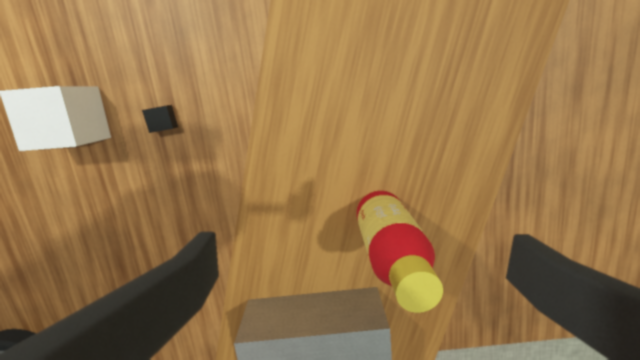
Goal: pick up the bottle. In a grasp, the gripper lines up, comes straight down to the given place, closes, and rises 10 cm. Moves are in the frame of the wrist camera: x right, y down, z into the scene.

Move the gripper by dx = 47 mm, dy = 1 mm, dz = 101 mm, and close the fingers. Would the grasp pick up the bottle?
No

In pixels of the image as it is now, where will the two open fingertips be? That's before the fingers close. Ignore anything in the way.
[340, 220] and [492, 221]

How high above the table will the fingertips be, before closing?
104 mm

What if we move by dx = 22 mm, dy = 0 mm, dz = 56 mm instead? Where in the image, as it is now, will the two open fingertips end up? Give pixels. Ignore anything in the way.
[295, 229] and [488, 231]
